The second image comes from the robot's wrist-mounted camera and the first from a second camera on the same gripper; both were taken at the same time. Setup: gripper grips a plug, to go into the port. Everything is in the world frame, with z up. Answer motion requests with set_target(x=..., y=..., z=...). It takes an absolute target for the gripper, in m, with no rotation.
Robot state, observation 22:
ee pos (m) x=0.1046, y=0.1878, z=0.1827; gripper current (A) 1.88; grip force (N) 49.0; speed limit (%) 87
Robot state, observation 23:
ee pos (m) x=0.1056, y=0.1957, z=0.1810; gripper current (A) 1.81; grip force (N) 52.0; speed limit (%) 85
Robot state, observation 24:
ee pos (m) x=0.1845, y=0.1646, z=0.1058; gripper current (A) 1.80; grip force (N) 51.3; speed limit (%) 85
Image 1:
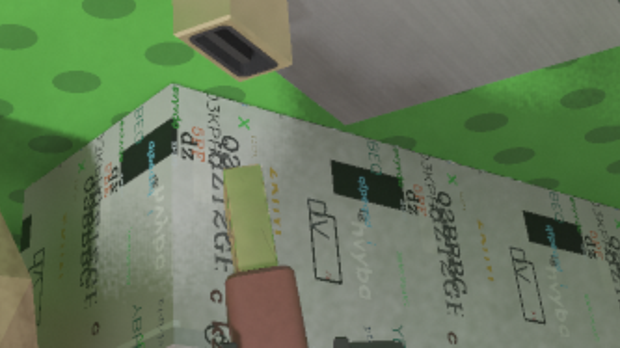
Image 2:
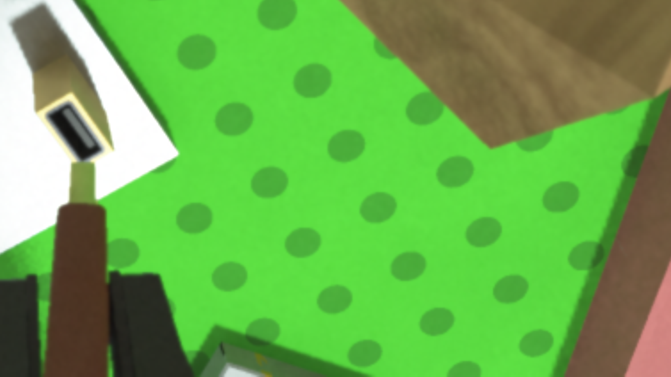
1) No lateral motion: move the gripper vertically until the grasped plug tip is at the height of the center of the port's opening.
set_target(x=0.1845, y=0.1646, z=0.0881)

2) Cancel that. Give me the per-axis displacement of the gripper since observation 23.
x=0.0789, y=-0.0311, z=-0.0752

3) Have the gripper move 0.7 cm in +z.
set_target(x=0.1845, y=0.1646, z=0.1128)
